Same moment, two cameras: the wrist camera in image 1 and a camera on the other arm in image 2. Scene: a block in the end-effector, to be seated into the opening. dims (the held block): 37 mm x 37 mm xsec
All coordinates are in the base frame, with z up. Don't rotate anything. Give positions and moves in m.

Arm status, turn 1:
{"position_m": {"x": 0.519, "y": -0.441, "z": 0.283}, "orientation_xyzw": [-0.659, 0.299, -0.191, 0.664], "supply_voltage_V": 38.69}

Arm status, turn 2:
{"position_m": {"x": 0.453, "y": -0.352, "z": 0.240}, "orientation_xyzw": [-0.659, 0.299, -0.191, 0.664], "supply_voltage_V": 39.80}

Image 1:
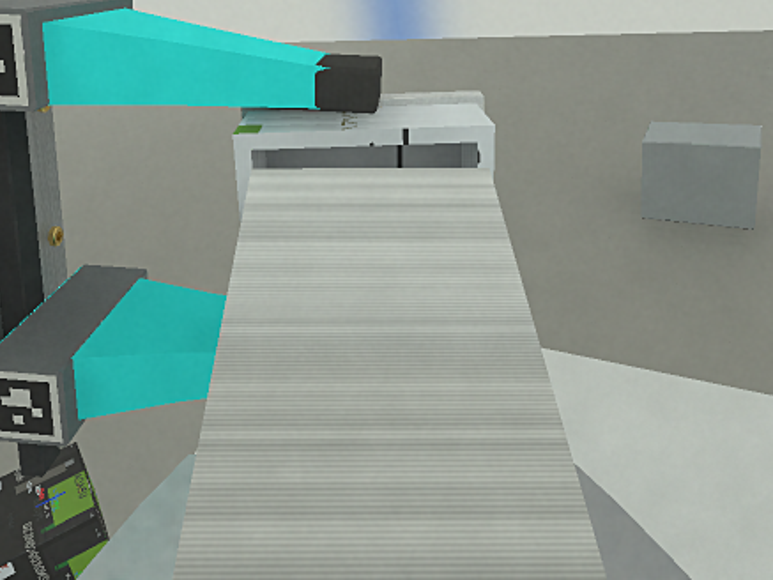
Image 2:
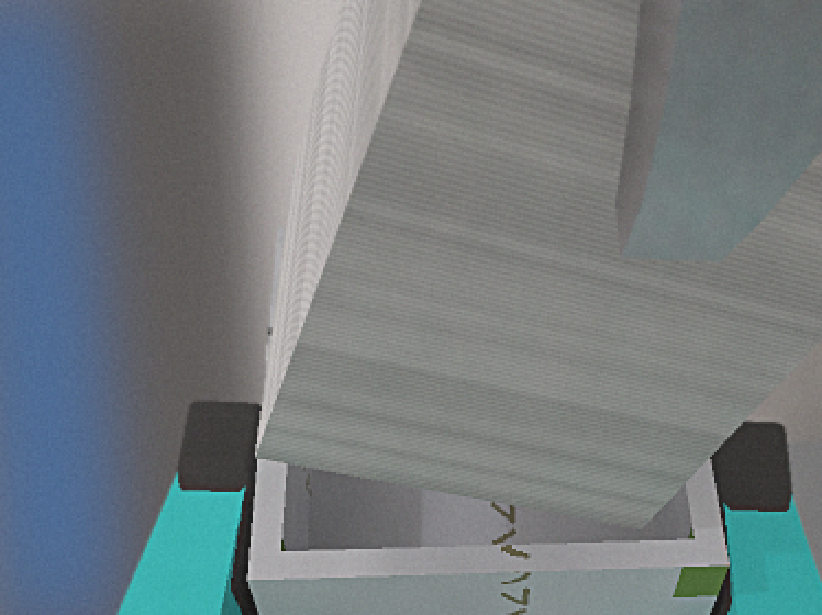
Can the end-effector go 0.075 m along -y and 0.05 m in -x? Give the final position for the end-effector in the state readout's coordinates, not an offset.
{"x": 0.403, "y": -0.427, "z": 0.240}
